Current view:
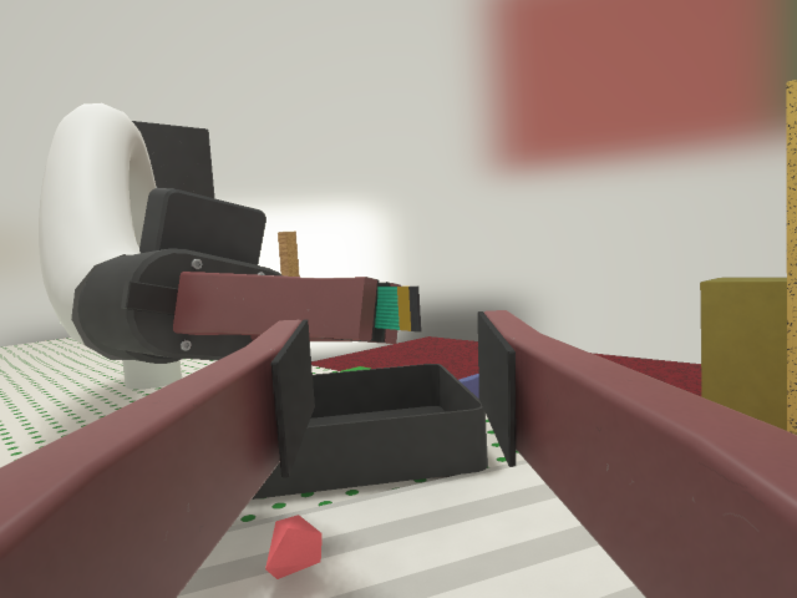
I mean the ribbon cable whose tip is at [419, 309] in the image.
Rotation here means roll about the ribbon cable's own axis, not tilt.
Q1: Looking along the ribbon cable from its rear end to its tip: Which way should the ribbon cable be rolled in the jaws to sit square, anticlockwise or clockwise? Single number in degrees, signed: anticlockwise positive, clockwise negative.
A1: 13
